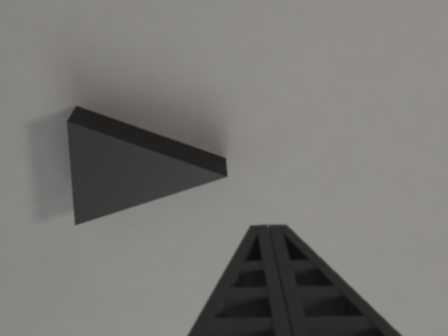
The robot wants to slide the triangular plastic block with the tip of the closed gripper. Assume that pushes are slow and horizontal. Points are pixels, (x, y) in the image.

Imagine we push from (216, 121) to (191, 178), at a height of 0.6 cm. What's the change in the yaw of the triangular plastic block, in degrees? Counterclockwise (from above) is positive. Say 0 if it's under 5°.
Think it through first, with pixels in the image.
In the image, it goes mostly down.
The center of mass is at (126, 166).
The push's line passes right of the center of mass.
Pushing down, right of the center of mass, turns it clockwise.
Answer: -30
